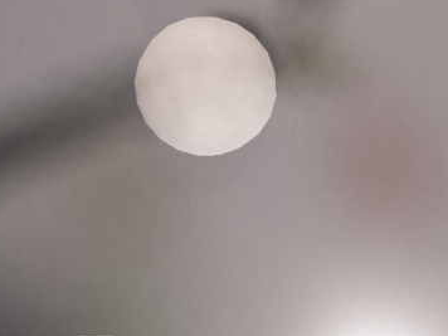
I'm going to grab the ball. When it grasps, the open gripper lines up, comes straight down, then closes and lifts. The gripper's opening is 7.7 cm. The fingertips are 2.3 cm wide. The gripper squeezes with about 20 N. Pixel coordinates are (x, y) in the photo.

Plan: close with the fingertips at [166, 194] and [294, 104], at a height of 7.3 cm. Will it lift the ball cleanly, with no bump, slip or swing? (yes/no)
no
